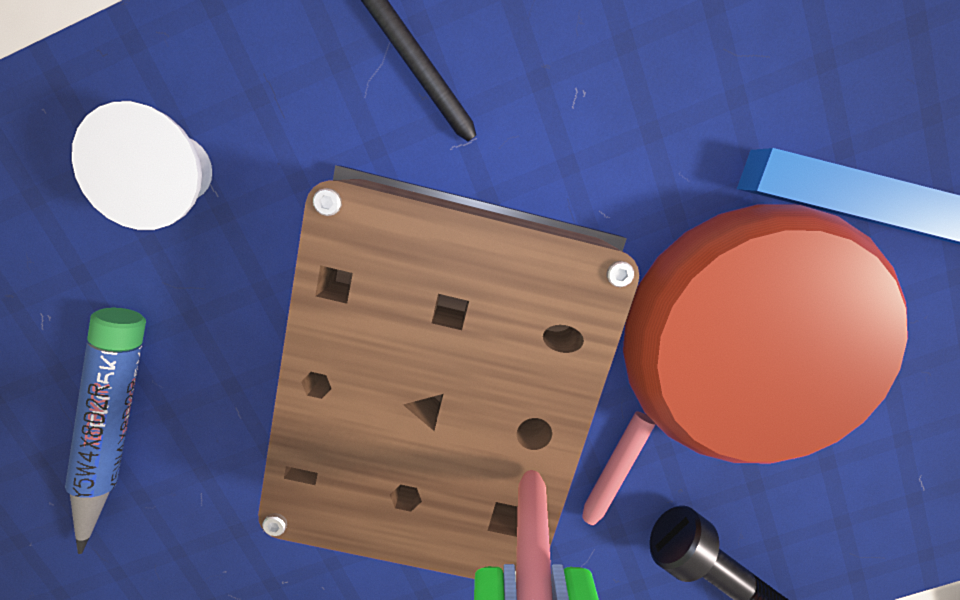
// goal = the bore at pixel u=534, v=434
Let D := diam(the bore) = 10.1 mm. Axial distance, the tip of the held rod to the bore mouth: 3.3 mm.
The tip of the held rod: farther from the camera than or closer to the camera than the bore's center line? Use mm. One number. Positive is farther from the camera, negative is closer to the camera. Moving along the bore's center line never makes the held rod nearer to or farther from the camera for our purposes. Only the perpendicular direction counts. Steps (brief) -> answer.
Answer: Tip at (531, 478), bore at (534, 434)
Gap along the axis ≈ 3.3 mm
Pushed straight in, it lands at (530, 471)
Its miss has a component of 36.0 px farther from the camera
Scale that way ≈ 3.14 px/mm
Offset = 36.0 / 3.14 = 11.5 mm
=> 11.5
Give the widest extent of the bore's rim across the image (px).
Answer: 36
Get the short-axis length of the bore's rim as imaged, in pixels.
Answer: 32
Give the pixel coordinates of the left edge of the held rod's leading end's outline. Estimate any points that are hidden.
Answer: (522, 478)
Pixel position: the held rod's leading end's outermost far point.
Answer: (533, 485)
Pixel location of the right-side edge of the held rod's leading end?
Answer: (540, 477)
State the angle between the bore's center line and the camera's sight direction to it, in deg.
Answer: 30
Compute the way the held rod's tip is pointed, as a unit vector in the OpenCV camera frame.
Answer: [0.09, -0.26, 0.96]
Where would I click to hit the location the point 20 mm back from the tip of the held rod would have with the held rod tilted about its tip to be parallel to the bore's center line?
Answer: (539, 527)
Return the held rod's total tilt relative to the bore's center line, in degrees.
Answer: 5
